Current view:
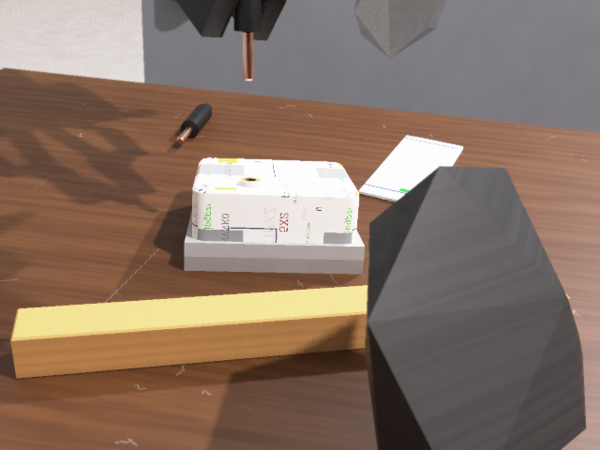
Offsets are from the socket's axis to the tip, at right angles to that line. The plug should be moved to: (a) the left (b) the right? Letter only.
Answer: b
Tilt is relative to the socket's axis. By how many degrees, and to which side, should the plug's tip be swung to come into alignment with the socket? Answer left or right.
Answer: 3 degrees, left
